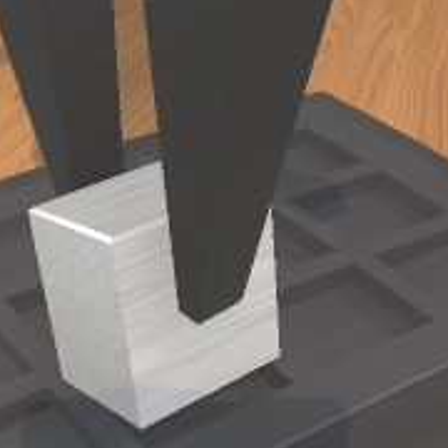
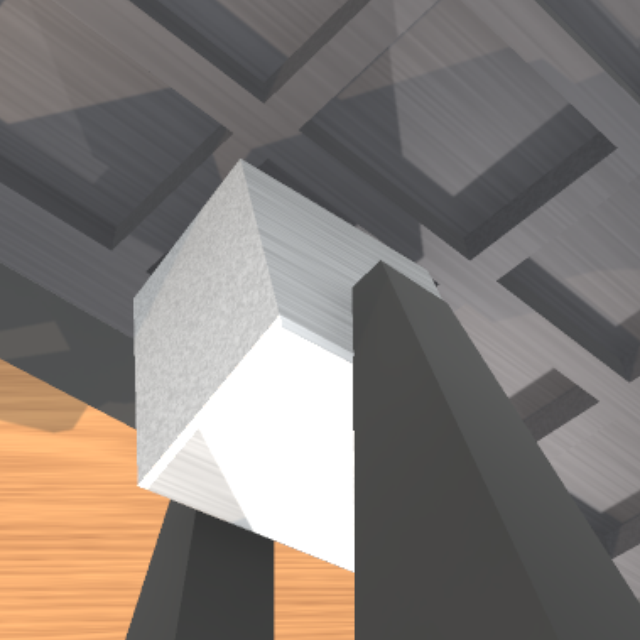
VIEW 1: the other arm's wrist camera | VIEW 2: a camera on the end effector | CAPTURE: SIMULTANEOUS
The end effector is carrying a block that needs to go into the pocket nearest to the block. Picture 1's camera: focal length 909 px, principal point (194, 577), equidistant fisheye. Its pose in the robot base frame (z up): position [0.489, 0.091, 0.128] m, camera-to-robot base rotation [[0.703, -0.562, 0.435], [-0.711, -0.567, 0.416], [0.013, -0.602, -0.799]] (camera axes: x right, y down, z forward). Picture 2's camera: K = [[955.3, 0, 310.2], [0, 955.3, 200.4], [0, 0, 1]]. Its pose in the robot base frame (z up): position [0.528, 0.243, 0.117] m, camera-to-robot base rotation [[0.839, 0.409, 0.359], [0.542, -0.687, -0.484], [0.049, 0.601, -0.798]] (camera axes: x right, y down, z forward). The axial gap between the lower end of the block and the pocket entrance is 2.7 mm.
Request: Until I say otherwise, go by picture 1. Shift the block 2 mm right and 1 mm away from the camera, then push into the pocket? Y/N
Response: No. Tilt the block's back end 6° right and 9° towards the camera, pivoting on its leading end. Roll it 5° clockwise, as seen from its back end. Then make that move, and guide it straight in.
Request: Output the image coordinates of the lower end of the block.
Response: (171, 369)
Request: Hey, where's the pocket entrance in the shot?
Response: (184, 377)
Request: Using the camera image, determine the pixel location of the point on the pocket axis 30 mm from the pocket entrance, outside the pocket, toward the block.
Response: (185, 228)
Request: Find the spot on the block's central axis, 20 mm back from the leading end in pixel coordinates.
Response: (156, 263)
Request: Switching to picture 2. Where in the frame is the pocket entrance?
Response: (294, 278)
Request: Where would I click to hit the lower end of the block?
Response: (283, 281)
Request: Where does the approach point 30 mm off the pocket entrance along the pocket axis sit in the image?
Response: (305, 471)
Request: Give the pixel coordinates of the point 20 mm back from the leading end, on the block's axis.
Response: (310, 384)
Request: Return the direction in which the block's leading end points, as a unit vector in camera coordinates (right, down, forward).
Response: [-0.17, -0.48, 0.86]
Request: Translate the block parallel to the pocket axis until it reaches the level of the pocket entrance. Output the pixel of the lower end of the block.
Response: (282, 267)
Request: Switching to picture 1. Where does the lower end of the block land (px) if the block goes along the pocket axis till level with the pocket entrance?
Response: (171, 382)
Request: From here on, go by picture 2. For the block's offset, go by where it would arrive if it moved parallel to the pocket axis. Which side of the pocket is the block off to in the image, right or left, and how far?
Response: Left, 2 mm
